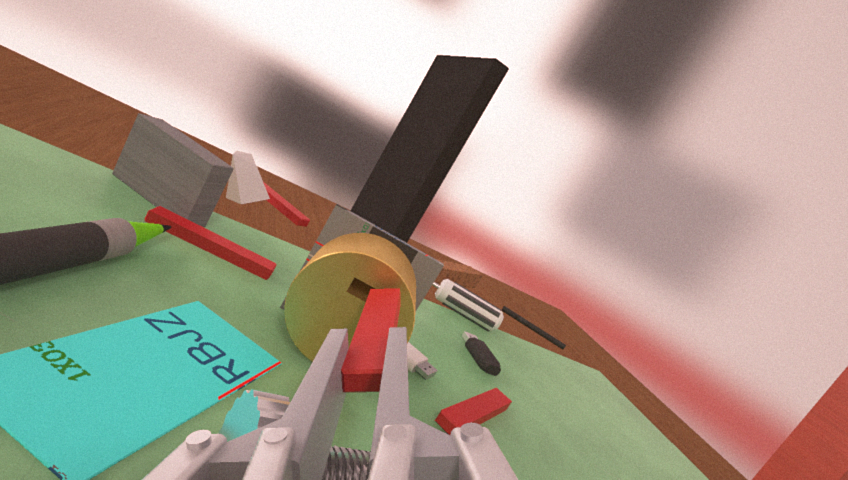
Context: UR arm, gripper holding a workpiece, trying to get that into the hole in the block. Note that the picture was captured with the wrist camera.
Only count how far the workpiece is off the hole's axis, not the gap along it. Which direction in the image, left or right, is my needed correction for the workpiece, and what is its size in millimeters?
Left, 10.3 mm
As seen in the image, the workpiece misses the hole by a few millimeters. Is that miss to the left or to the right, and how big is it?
To the right, 10.3 mm
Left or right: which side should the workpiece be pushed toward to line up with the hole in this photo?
left
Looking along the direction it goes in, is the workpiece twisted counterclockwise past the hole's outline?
Yes.
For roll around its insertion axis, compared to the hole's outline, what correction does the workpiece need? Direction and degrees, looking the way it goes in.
Clockwise 32°
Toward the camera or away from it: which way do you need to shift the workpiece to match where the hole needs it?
Away
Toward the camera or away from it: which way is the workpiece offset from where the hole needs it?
Toward
